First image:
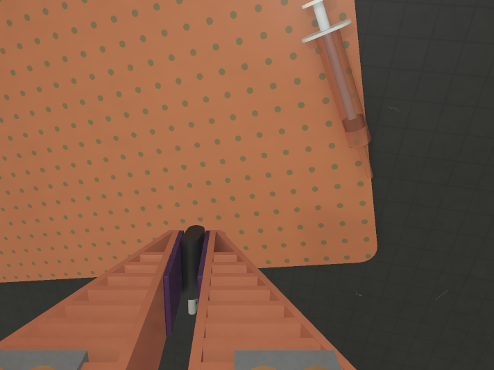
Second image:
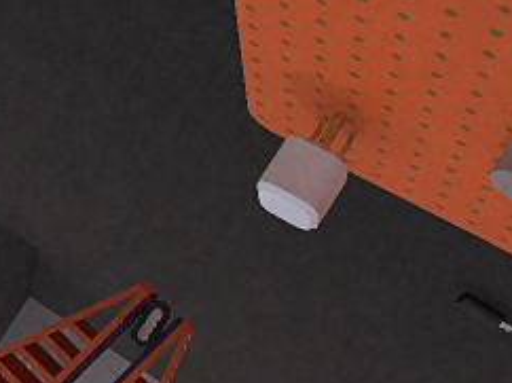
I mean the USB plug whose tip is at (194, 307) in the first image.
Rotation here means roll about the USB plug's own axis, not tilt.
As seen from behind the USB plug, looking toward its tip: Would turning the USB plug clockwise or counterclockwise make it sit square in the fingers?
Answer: Counterclockwise
